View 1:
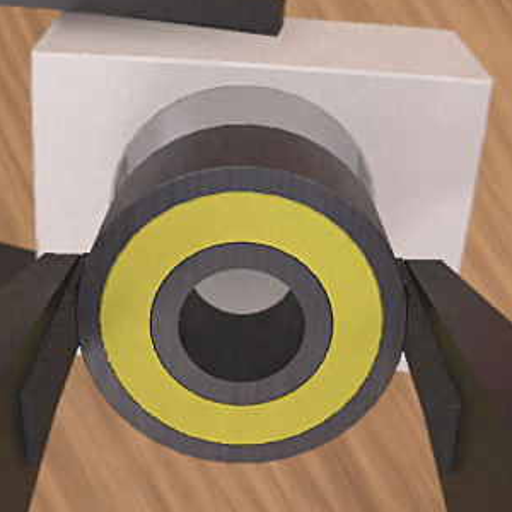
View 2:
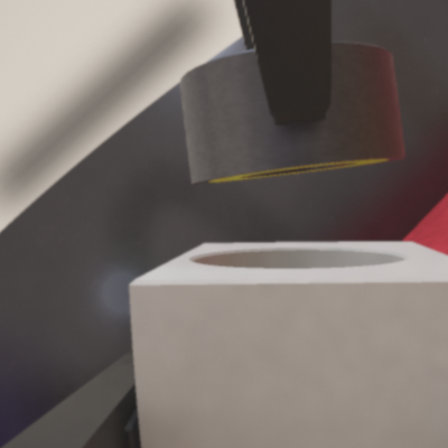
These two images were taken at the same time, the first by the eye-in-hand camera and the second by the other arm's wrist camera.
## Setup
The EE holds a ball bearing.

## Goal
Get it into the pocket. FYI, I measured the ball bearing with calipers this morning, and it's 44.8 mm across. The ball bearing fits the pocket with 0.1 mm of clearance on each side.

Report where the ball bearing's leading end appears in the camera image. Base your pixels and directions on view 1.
[242, 264]

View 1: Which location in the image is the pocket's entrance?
[242, 212]

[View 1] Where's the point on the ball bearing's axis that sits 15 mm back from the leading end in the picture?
[241, 305]

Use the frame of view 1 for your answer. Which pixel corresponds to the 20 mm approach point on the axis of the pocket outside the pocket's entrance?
[242, 269]

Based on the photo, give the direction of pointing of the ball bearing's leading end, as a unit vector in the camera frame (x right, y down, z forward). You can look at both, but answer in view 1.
[0.01, -0.30, 0.95]

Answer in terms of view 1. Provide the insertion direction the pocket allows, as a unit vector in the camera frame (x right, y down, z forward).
[0.00, -0.41, 0.91]

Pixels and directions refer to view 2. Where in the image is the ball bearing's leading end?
[298, 170]

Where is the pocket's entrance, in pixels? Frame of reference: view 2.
[298, 256]

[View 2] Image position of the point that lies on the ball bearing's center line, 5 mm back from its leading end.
[295, 146]

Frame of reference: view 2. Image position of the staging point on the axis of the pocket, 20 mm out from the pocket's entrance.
[298, 161]

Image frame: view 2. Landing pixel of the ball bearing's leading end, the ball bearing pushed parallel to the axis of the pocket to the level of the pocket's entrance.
[299, 256]

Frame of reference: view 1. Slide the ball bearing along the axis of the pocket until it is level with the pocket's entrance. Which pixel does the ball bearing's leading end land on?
[242, 213]

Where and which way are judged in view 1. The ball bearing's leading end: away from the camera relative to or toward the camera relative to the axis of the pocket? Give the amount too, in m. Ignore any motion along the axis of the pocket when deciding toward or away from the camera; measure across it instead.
0.0001 m away

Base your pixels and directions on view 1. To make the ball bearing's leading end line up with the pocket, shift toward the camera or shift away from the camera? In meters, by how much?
0.0001 m toward

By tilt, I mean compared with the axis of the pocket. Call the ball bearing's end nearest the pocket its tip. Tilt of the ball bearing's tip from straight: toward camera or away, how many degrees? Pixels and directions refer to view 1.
Away, 7°

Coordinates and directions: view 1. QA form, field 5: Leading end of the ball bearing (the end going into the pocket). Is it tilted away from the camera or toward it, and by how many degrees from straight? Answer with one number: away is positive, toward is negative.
7°

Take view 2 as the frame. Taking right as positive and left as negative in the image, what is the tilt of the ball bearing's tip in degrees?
7°

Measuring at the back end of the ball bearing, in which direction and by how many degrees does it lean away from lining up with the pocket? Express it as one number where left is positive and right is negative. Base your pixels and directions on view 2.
+7°
